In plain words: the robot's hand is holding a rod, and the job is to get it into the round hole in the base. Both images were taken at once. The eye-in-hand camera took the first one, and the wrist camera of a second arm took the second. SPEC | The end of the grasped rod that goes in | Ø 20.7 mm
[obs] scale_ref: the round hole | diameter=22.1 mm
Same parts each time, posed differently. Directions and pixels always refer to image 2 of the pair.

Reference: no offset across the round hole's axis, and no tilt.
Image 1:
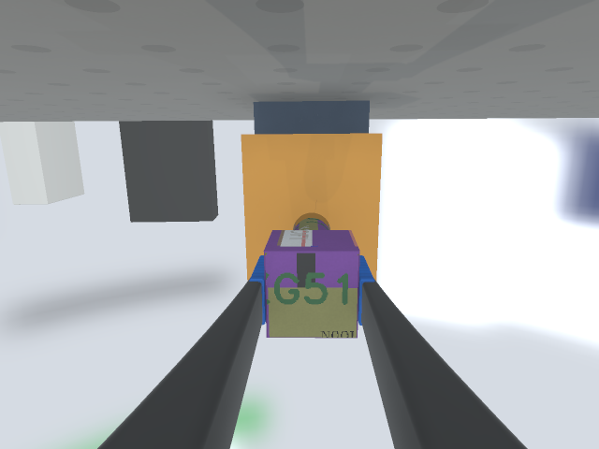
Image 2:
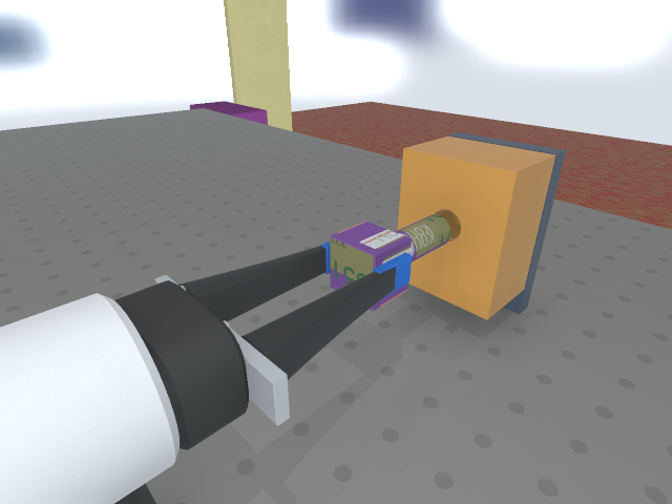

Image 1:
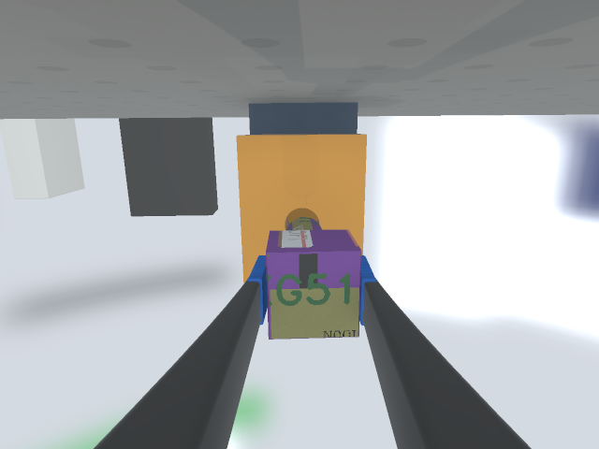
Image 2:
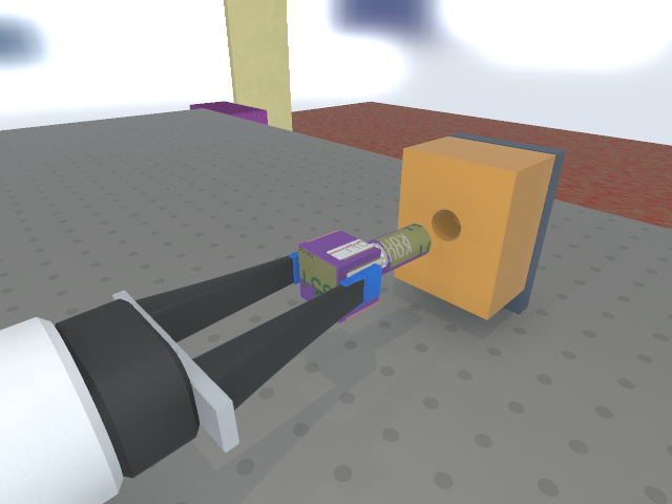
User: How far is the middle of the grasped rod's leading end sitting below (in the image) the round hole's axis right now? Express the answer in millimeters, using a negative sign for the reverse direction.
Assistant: 0.0
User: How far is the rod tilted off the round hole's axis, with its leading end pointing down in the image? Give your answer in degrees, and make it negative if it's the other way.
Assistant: 2.0
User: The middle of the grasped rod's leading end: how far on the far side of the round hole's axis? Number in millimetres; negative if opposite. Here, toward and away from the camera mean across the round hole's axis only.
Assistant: 2.3

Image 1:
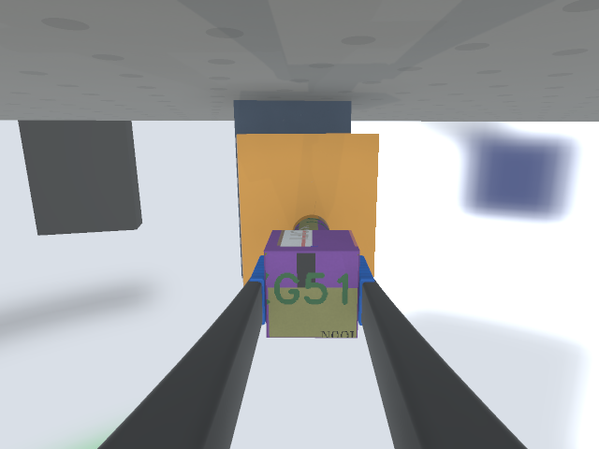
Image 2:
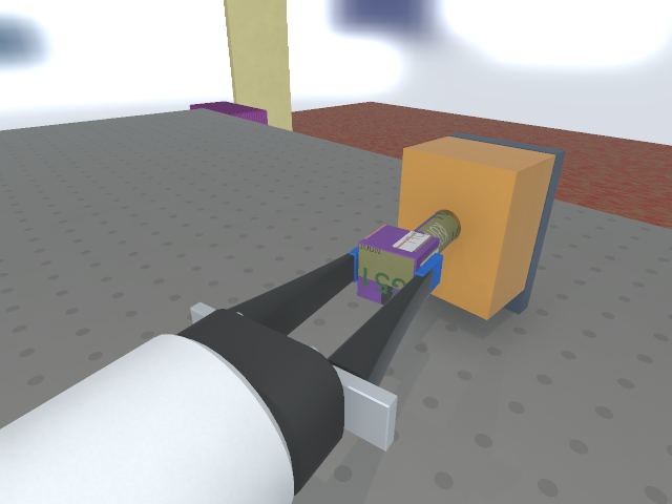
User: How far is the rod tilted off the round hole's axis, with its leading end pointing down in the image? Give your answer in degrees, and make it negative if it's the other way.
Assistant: -7.3
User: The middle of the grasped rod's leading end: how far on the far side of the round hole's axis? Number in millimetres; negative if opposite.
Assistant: -0.2

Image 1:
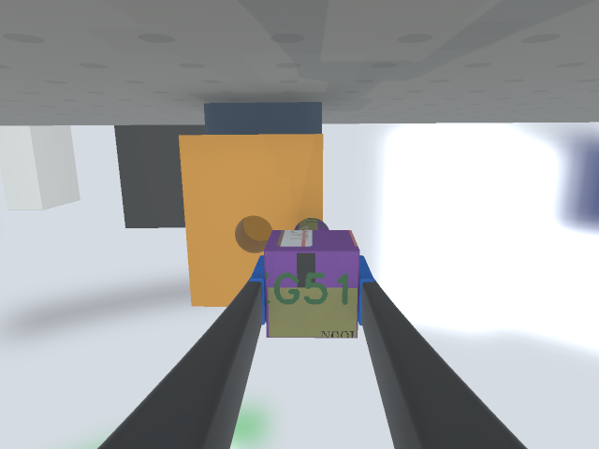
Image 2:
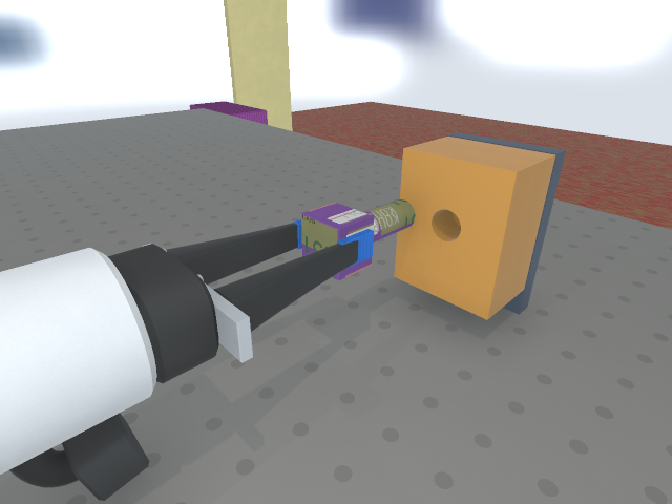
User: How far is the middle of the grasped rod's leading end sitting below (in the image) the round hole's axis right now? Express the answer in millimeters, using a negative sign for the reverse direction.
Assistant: -19.5
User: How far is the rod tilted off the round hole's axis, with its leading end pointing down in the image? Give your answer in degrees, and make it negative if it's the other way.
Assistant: 0.8
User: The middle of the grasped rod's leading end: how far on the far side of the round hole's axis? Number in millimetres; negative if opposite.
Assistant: 26.3

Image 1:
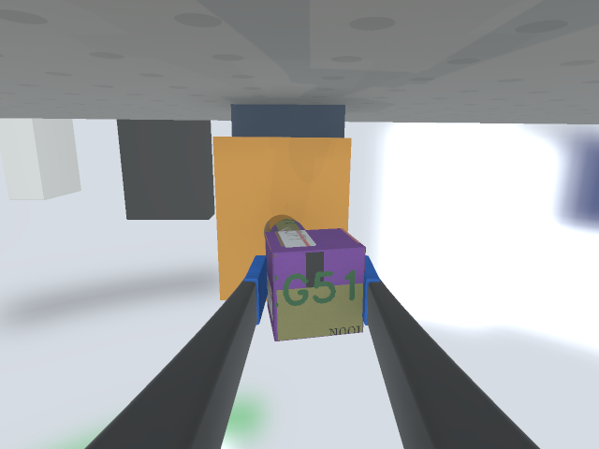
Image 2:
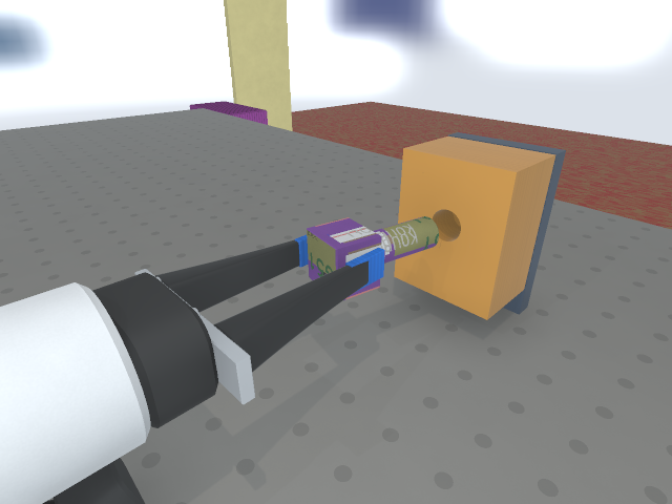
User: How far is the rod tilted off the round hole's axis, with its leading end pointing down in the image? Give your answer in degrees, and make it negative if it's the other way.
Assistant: 7.1
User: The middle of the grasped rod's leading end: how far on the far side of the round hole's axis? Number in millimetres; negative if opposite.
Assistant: 3.7

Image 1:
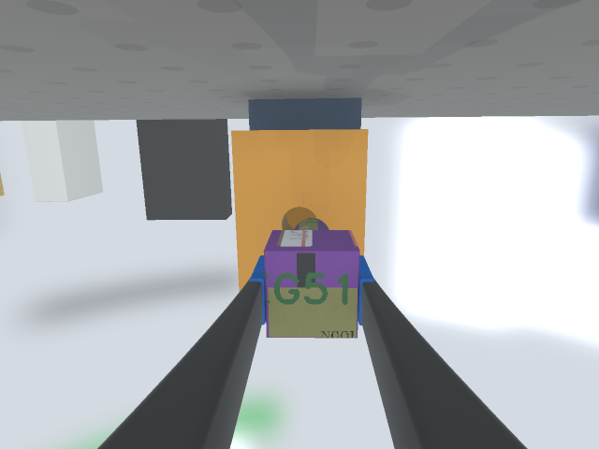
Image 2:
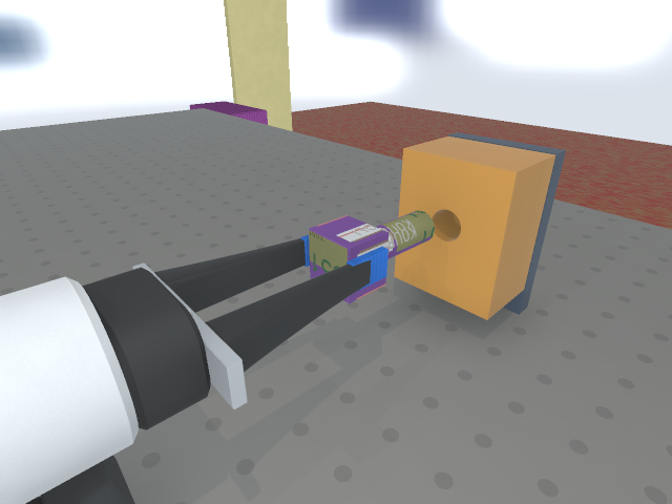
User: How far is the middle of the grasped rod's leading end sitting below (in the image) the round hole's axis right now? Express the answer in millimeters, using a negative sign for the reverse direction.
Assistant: -6.7
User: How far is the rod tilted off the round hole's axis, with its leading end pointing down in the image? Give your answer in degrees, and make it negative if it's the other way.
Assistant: 1.5
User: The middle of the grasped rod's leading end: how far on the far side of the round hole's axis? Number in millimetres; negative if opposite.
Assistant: 4.6
